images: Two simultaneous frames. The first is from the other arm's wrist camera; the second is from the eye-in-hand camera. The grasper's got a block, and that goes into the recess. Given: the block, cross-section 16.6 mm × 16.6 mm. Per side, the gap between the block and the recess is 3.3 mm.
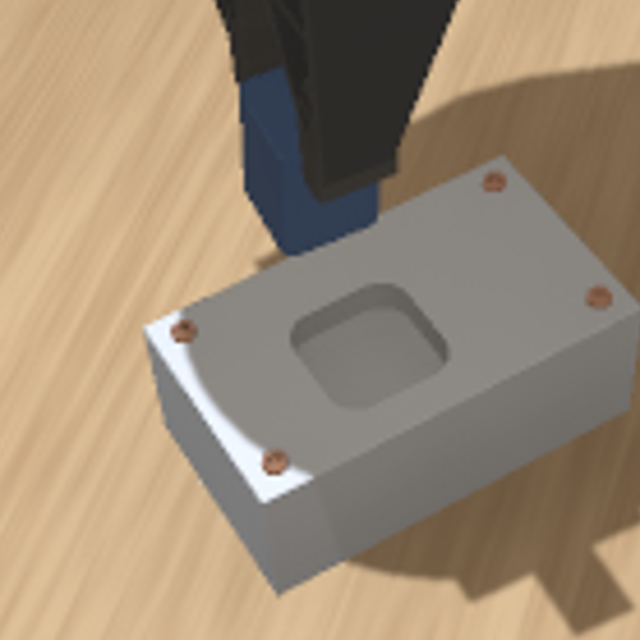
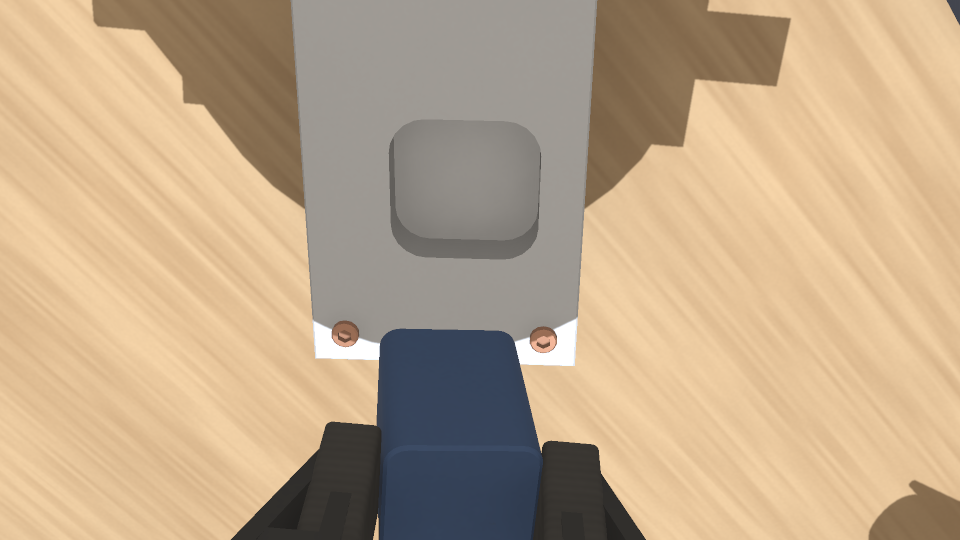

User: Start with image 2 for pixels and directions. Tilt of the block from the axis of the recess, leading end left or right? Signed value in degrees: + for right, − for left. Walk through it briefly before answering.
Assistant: Leading end at (444, 385)
20 mm back along its center line: (457, 487)
If it were straight, that would be at (432, 487)
The difference has a component of 24.6 px right
At about 9.22 px/mm, that's 24.6 / 9.22 = 2.7 mm
Its back end leans asin(2.7 / 20) = 8° that way, so its leading end points left
Answer: -8

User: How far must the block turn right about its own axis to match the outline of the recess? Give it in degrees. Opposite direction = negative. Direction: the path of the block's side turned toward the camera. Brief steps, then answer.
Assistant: Across its leading end, its midline runs from (377, 384) to (510, 386)
Matched to the recess, that would run from (377, 388) to (510, 382)
So it's rolled about 4° right
Answer: -4

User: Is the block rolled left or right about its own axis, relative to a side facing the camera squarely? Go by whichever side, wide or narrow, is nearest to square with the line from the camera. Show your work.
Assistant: Across its leading end, its midline runs from (377, 384) to (510, 386)
Square to the camera, that would run from (378, 393) to (510, 376)
So it's rolled about 10° right
Answer: Right

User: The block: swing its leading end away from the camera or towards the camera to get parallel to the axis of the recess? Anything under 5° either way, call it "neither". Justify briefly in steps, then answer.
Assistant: Leading end at (444, 385)
20 mm back along its center line: (457, 487)
If it were straight, that would be at (432, 487)
The difference has a component of 2.4 px towards the camera
At about 7.31 px/mm, that's 2.4 / 7.31 = 0.3 mm
Its back end leans asin(0.3 / 20) = 1° that way, so its leading end points away from the camera
Answer: neither

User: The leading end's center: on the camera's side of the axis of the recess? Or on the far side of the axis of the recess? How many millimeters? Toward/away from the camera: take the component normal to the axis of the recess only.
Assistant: Far side, 8.3 mm

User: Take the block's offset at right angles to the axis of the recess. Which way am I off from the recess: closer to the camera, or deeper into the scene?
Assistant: Deeper into the scene.
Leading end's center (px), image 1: (310, 202)
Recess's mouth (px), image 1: (369, 344)
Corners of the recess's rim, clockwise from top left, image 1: (277, 329), (391, 273), (462, 360), (345, 420)
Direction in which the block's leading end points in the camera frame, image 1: [0.00, 0.49, 0.87]
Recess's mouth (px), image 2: (464, 191)
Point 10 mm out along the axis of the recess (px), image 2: (461, 218)
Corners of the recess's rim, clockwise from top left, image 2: (387, 118), (542, 122), (537, 260), (391, 256)
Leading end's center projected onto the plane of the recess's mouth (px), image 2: (462, 239)
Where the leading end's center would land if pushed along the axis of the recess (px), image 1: (326, 364)

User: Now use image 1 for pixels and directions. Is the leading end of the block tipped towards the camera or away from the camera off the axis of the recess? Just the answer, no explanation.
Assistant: Away

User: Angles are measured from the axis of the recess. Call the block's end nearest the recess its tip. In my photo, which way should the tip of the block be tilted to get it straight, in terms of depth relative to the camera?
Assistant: Toward the camera
